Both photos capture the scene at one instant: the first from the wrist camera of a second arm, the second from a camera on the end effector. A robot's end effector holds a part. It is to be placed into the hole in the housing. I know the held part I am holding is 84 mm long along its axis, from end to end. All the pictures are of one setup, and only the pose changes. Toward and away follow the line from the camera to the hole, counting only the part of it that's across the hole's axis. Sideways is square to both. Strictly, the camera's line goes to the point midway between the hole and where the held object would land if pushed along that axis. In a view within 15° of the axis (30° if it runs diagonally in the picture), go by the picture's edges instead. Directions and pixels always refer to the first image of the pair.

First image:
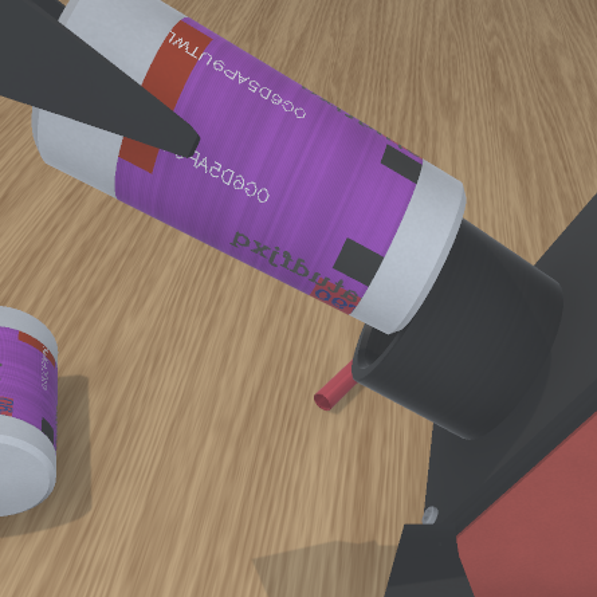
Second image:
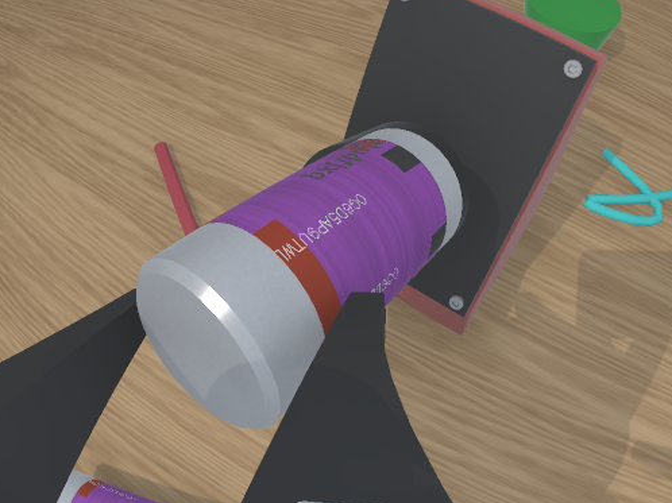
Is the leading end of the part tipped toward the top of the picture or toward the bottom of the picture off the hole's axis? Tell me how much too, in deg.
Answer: up, 3.4°
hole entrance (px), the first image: [398, 294]

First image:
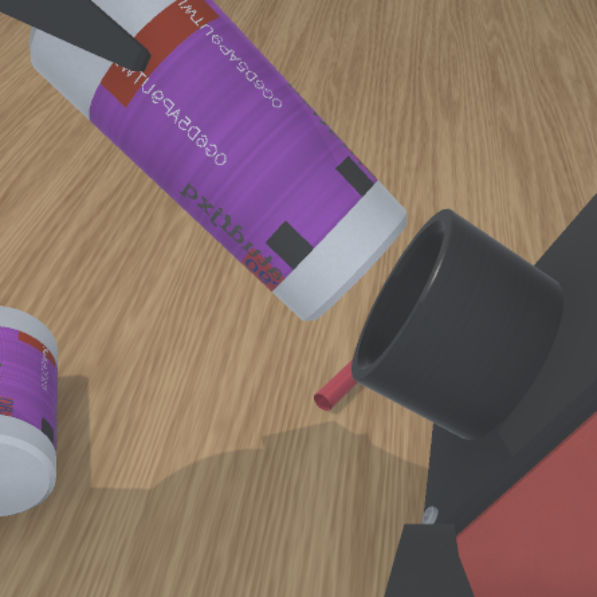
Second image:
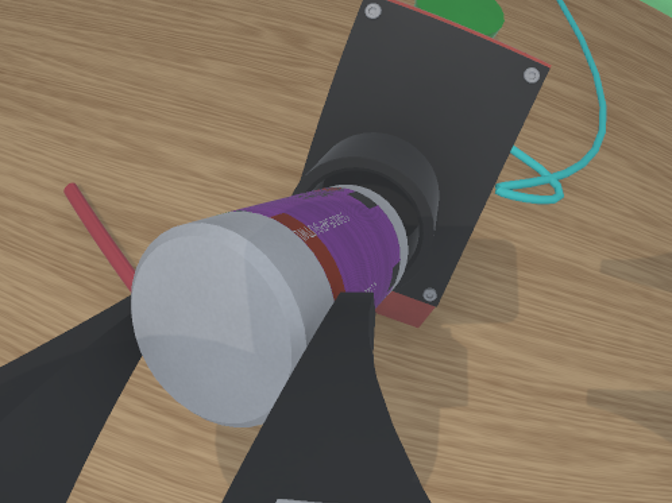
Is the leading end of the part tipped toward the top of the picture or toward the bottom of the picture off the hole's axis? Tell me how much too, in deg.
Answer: down, 14.8°
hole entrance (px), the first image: [398, 294]

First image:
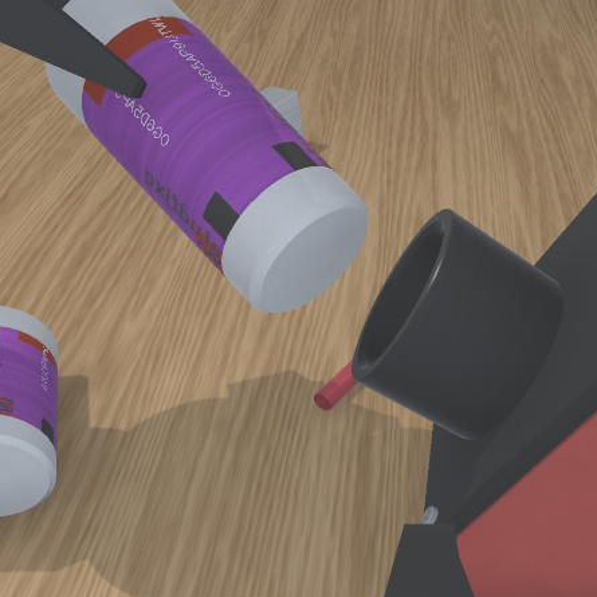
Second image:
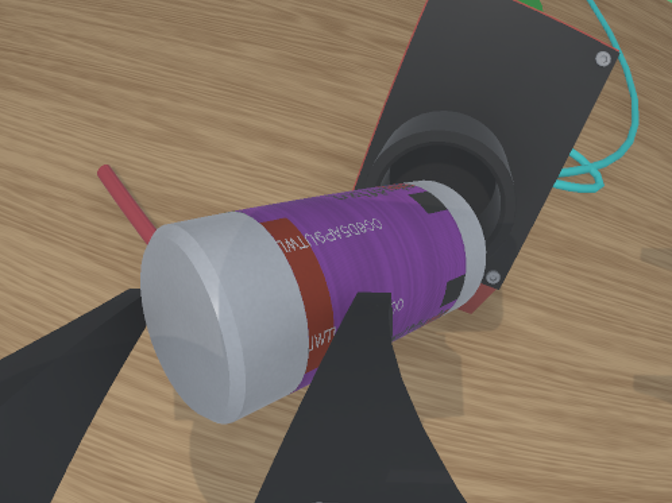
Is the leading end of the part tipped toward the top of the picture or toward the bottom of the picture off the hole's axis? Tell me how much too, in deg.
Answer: down, 15.3°
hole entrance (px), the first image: [398, 294]

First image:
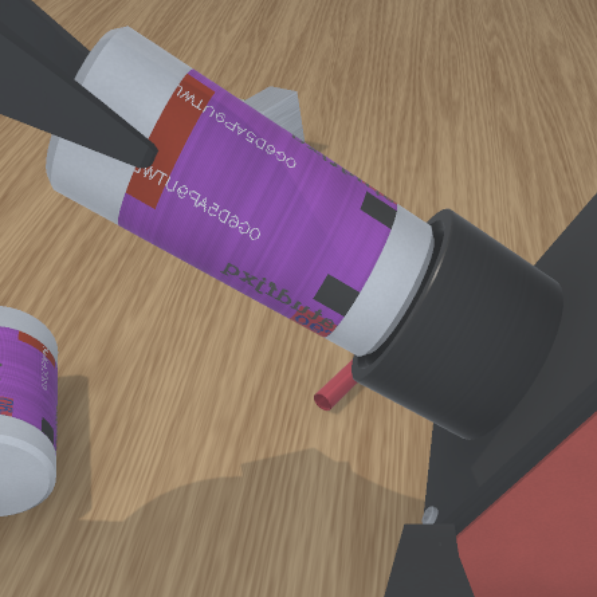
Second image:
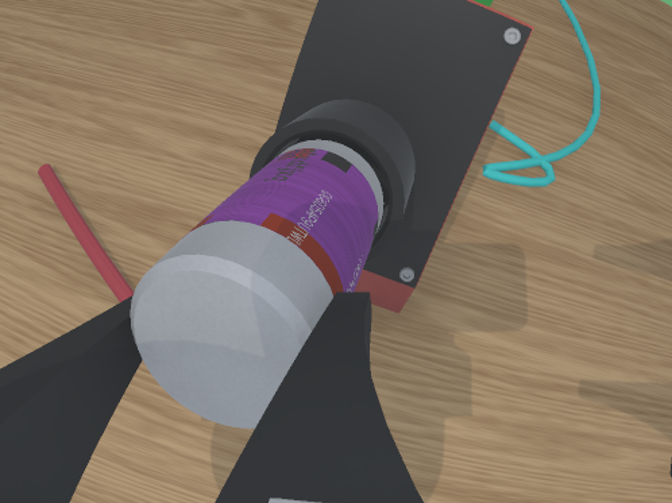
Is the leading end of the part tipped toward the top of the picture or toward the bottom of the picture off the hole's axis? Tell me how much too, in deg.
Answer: 0.0°
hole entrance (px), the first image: [398, 294]
